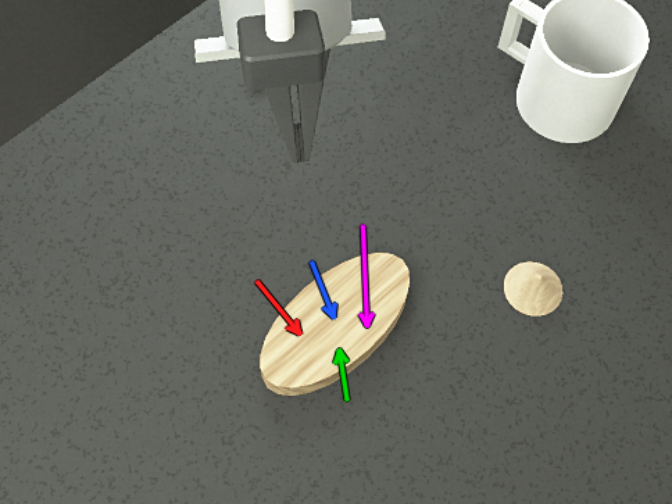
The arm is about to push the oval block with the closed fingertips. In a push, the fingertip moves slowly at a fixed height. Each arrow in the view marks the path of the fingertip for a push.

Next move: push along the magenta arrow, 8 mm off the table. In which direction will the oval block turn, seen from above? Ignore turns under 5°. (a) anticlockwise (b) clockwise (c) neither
b
